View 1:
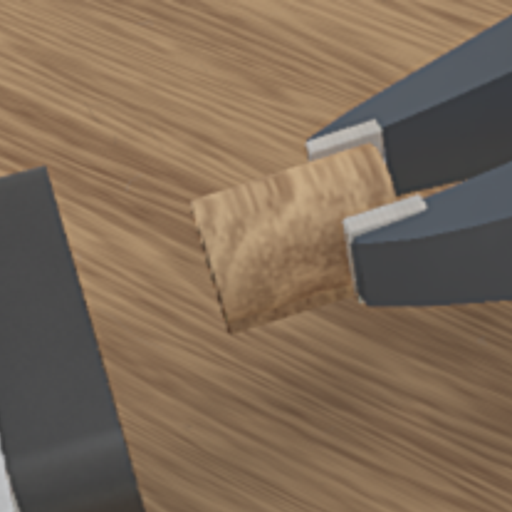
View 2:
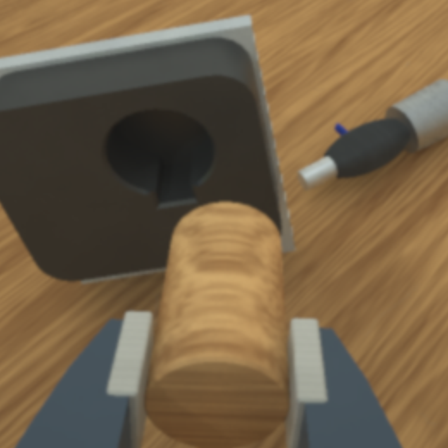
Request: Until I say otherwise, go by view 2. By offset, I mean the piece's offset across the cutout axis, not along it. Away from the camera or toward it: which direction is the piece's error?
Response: Away from the camera.

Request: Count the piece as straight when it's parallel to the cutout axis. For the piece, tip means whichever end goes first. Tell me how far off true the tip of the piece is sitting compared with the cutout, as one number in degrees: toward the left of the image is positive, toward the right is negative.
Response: -3°

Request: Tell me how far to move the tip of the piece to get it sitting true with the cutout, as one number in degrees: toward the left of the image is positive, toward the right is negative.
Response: 3°

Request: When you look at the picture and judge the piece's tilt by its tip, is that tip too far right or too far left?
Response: The tip is too far right.

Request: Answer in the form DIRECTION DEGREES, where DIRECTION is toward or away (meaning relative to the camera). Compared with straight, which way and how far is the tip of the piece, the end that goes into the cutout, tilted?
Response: away 5

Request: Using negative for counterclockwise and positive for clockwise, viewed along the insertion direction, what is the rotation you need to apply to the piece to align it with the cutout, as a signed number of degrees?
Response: -14°

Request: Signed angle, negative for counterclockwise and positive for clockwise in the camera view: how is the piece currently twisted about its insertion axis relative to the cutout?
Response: 14°

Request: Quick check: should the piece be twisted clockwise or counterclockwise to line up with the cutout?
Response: counterclockwise

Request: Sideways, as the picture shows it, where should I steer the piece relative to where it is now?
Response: Further left
